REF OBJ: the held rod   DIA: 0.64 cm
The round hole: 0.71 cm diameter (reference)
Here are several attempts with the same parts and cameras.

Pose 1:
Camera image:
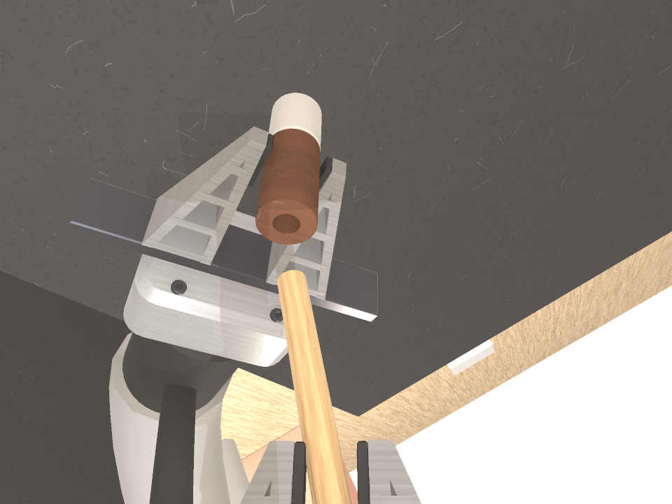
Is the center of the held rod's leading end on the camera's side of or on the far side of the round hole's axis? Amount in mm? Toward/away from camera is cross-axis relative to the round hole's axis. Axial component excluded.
3 mm to the camera's side
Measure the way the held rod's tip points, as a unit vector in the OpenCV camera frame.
[-0.19, -0.74, 0.64]

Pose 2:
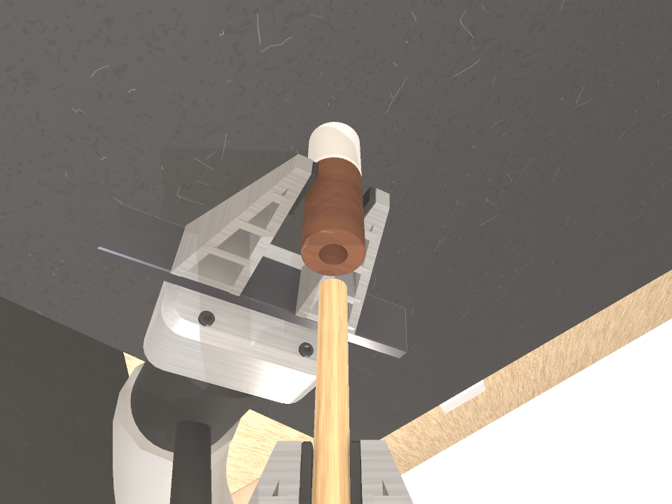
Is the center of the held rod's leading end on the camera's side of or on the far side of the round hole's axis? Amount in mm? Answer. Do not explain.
0 mm
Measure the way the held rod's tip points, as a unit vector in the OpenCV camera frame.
[0.00, -0.68, 0.73]

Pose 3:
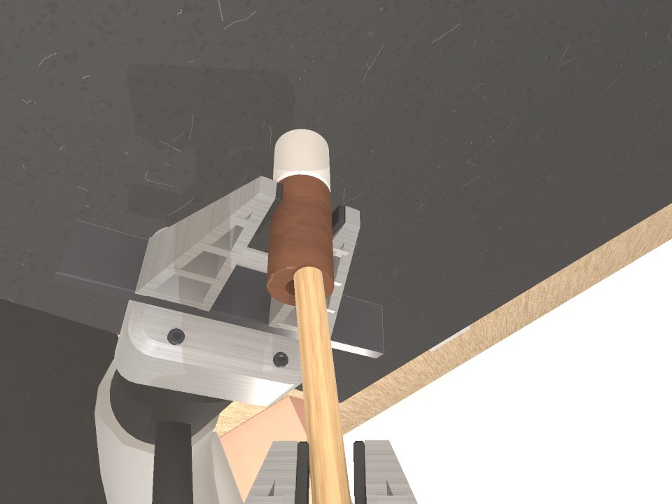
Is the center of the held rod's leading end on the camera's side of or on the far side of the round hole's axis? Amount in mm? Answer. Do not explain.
7 mm to the camera's side
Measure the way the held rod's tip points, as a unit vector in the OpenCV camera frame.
[-0.12, -0.76, 0.64]

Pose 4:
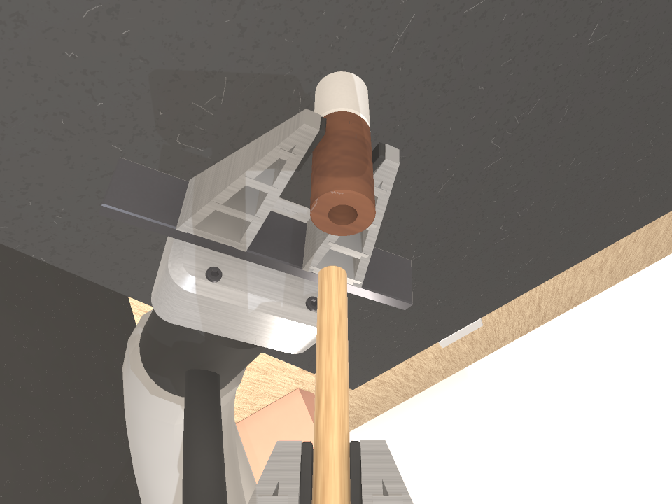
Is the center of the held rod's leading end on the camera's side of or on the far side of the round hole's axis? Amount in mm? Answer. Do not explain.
2 mm to the far side
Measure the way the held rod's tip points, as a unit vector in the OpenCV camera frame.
[0.00, -0.77, 0.64]

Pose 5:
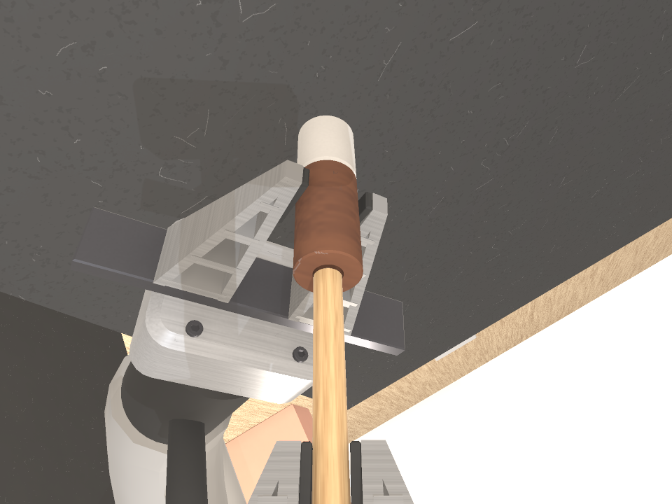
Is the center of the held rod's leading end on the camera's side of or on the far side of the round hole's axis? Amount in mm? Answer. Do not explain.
0 mm
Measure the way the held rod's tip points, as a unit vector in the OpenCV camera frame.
[-0.02, -0.75, 0.66]

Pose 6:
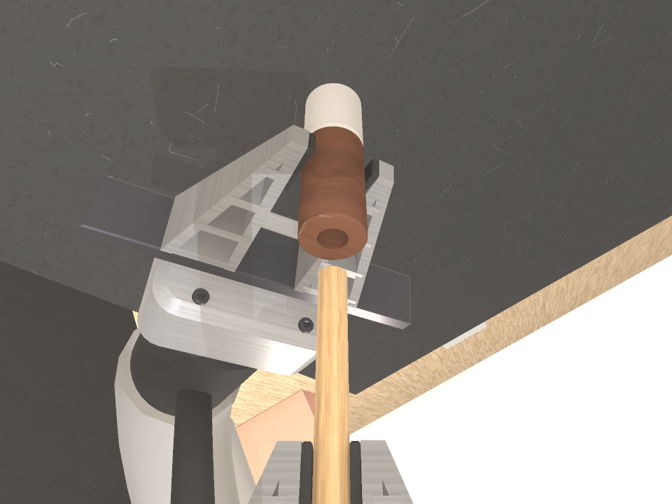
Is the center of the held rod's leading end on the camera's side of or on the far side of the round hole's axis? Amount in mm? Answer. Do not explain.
4 mm to the far side
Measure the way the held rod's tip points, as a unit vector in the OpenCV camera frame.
[0.00, -0.77, 0.64]

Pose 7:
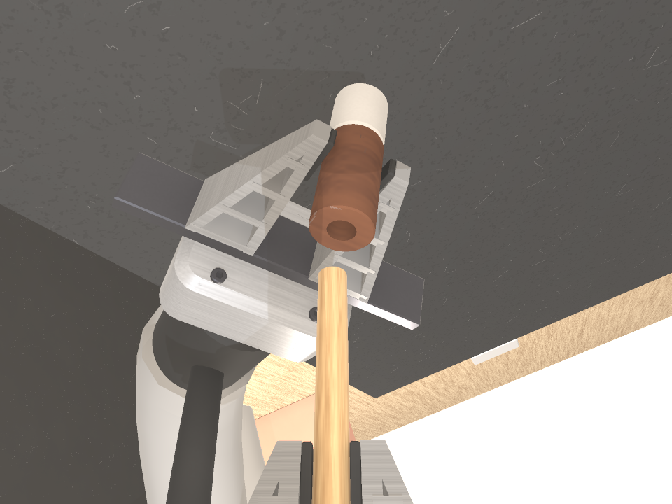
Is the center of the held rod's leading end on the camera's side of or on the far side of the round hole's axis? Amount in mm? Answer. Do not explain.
2 mm to the far side
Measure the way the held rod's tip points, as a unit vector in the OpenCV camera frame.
[0.00, -0.76, 0.65]

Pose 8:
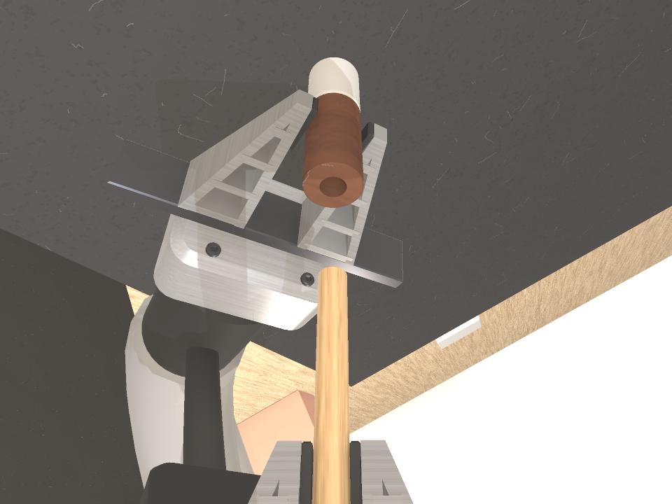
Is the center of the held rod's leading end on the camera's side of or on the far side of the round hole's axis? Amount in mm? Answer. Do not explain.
0 mm
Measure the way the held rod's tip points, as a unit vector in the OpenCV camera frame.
[0.00, -0.76, 0.65]
